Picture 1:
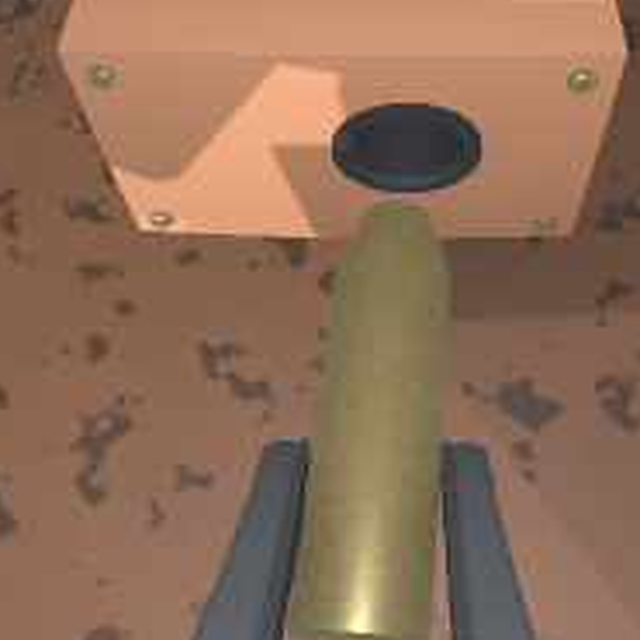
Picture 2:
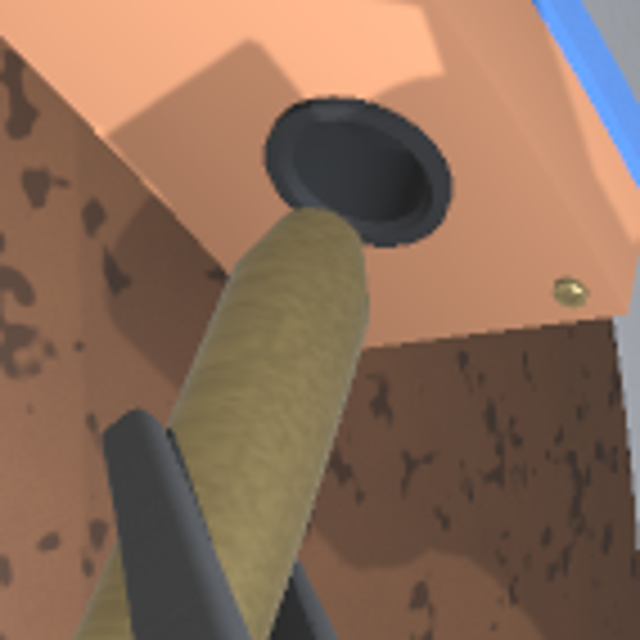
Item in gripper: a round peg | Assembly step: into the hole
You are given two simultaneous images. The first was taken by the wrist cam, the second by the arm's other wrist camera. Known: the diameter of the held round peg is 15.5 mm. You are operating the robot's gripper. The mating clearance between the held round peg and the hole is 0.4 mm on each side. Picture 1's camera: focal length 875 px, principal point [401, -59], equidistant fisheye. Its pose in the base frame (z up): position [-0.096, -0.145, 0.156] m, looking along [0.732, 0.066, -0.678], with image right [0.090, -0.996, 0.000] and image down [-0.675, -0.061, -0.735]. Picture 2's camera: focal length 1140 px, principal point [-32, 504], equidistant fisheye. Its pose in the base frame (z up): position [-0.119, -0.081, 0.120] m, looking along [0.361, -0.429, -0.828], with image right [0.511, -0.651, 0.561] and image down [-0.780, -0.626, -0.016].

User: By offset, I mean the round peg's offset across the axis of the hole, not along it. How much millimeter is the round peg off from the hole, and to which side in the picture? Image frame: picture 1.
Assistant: 1 mm to the left
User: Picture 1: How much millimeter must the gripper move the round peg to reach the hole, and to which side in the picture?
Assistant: 1 mm to the right
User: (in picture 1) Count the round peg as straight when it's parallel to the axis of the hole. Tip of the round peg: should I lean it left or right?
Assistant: Left.
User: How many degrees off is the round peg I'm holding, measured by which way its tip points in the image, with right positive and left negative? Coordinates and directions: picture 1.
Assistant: 4°
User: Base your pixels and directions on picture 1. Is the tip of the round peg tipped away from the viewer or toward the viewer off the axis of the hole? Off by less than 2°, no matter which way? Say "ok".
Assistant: away
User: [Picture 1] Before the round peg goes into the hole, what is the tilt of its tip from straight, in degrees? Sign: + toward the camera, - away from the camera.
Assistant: -8°
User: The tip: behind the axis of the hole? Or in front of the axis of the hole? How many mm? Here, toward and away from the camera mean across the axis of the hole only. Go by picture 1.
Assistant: 0 mm
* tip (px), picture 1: [397, 223]
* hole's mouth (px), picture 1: [407, 155]
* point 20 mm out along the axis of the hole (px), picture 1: [407, 273]
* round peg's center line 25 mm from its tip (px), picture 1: [383, 375]
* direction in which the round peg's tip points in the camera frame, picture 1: [0.07, -0.57, 0.82]
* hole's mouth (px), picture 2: [355, 179]
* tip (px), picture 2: [318, 244]
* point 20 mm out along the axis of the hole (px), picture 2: [303, 308]
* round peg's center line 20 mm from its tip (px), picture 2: [272, 374]
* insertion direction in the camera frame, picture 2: [0.45, -0.83, 0.32]
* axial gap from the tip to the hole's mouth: 12 mm
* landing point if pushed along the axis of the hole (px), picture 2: [347, 171]
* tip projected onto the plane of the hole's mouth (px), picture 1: [397, 156]
